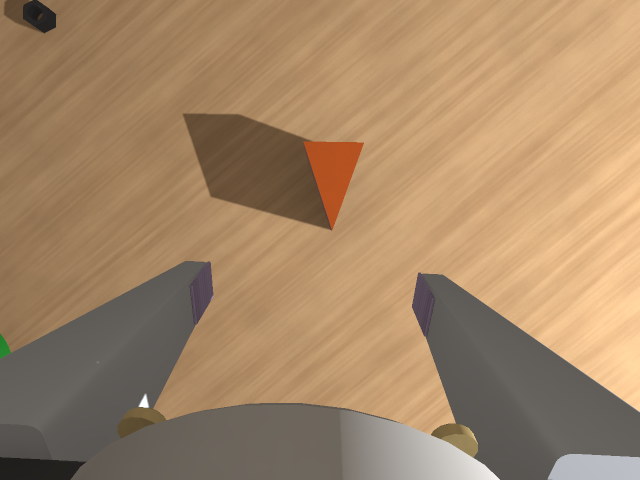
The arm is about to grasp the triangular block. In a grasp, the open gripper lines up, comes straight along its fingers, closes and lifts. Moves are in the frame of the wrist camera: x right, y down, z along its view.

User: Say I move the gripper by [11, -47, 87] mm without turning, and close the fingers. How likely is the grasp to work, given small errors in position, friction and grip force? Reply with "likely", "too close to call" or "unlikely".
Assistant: unlikely
